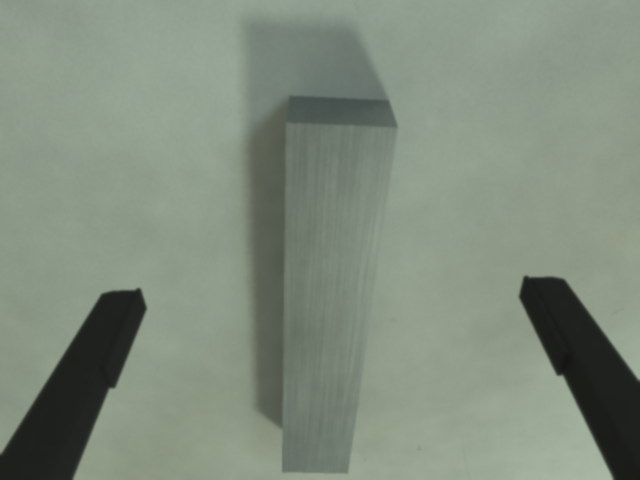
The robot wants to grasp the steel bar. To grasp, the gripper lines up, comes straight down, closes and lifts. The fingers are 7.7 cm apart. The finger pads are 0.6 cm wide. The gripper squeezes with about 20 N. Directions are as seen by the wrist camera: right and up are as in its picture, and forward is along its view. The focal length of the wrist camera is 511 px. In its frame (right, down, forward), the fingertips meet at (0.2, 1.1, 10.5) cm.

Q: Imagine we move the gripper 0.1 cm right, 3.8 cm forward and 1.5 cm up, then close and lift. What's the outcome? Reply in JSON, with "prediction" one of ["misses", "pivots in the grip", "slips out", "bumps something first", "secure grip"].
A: {"prediction": "misses"}
